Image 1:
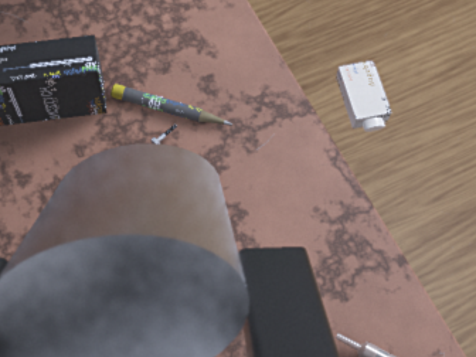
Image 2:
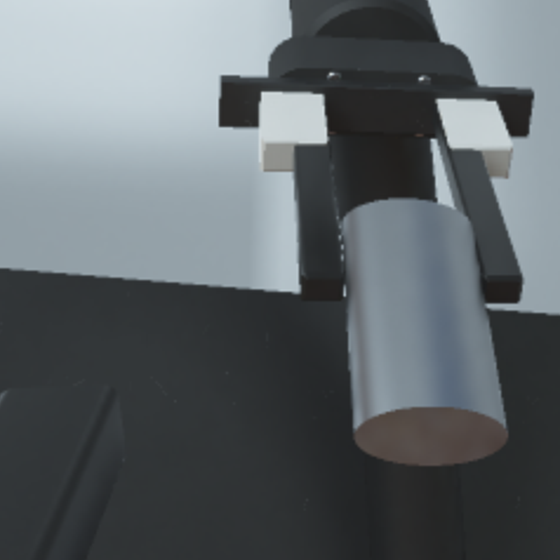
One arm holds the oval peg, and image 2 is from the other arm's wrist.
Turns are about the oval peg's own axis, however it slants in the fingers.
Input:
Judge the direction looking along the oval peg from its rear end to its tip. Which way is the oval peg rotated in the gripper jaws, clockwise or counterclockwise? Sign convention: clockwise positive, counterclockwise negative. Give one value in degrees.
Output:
-4.2

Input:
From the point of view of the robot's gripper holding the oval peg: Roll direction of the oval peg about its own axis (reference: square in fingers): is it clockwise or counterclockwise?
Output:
Counterclockwise

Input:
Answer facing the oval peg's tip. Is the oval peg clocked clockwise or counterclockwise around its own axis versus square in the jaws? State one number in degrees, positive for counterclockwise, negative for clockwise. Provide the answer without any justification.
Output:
-4.2
